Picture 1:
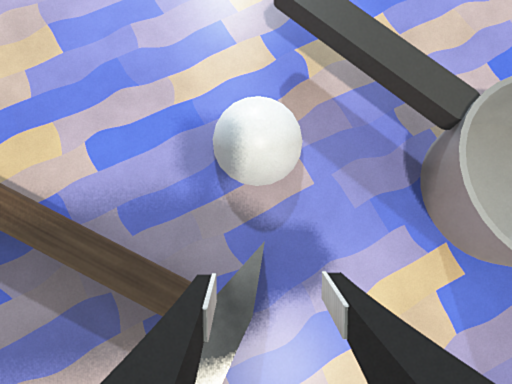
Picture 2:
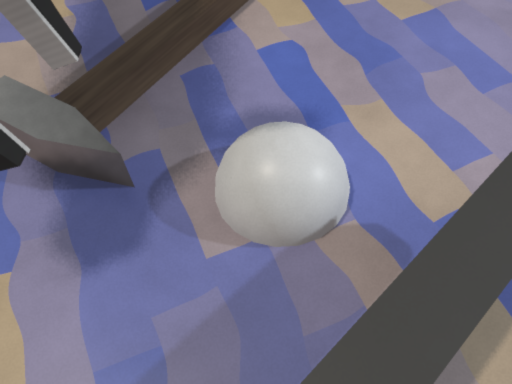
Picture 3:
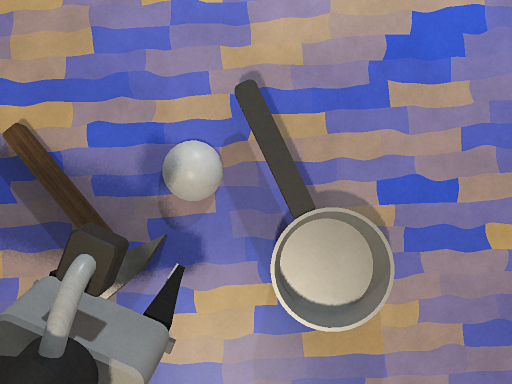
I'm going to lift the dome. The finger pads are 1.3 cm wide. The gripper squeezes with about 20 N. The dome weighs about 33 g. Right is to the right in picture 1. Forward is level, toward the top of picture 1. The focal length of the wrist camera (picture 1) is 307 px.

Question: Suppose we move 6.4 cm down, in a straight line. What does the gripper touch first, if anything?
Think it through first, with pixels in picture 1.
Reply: Path of the gripper's tip: [269, 285] to [262, 278]
Height above the table: 4.8 cm to -1.6 cm
After 2.4 cm, a finger hits the hammer at [218, 294].
Answer: The hammer
